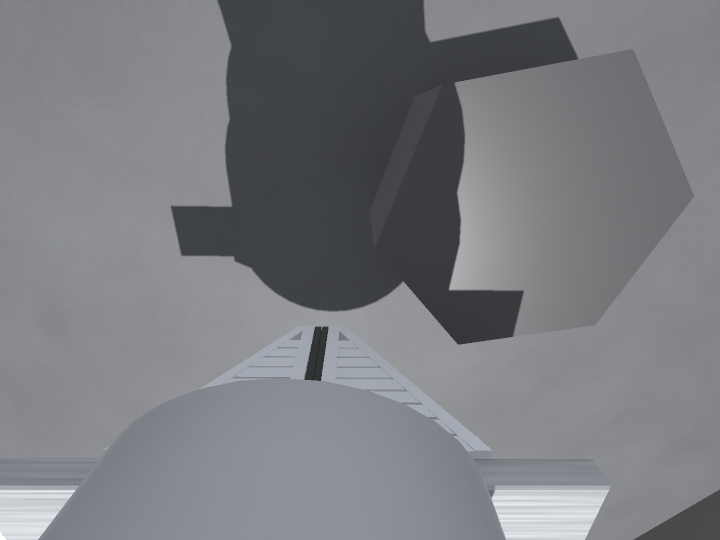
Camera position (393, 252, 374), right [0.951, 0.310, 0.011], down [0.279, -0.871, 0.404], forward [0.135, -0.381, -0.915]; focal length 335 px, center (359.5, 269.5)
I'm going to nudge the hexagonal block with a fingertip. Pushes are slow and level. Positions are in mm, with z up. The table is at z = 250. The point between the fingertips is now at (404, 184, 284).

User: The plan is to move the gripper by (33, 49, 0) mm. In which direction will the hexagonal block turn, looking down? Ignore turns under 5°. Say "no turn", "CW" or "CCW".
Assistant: no turn

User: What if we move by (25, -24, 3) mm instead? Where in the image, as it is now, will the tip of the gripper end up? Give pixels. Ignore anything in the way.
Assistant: (372, 425)
